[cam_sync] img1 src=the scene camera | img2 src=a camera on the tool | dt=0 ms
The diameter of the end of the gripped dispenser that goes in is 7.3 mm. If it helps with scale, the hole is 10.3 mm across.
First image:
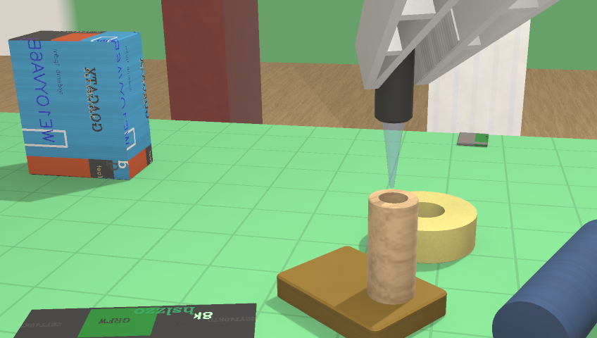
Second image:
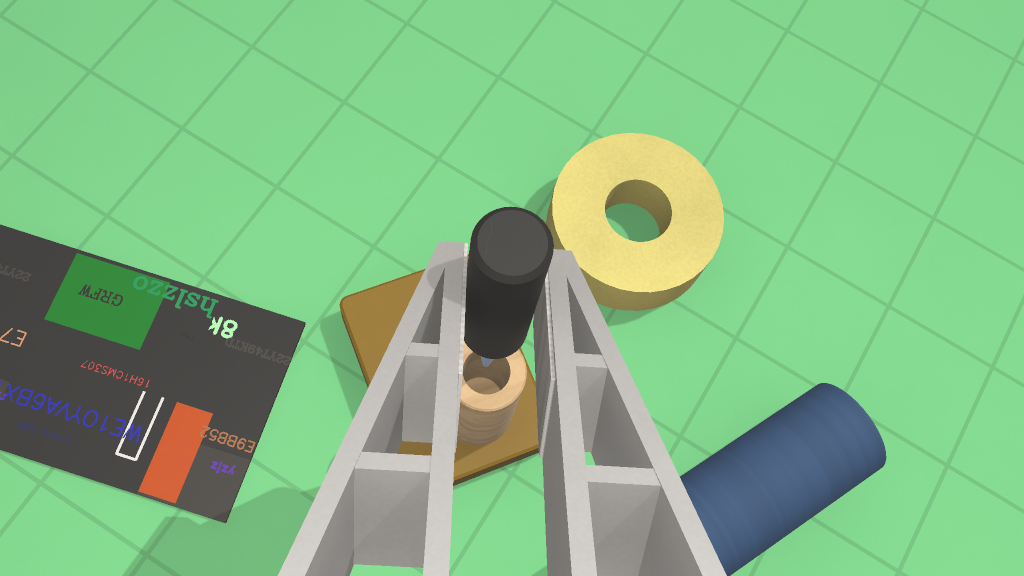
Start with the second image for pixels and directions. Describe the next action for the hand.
It's lined up and straight, so slide it straight in.
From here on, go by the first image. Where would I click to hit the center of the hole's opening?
(393, 197)
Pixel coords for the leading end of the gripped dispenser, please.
(391, 187)
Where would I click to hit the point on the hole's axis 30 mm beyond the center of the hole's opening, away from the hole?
(395, 114)
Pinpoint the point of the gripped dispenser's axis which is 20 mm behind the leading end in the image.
(393, 132)
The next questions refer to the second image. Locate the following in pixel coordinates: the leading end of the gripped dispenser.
(485, 363)
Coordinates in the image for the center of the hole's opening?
(486, 371)
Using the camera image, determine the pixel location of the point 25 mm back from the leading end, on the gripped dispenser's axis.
(493, 327)
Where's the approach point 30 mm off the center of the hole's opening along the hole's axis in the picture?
(496, 329)
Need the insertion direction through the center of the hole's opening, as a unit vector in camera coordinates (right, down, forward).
[-0.08, 0.34, 0.94]
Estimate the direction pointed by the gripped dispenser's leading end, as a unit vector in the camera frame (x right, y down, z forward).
[-0.08, 0.34, 0.94]
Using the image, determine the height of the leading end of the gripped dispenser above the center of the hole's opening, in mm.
3.6
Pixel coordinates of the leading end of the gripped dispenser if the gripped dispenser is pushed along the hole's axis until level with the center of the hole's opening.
(484, 367)
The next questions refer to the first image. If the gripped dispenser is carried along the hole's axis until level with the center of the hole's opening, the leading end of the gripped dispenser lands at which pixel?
(391, 197)
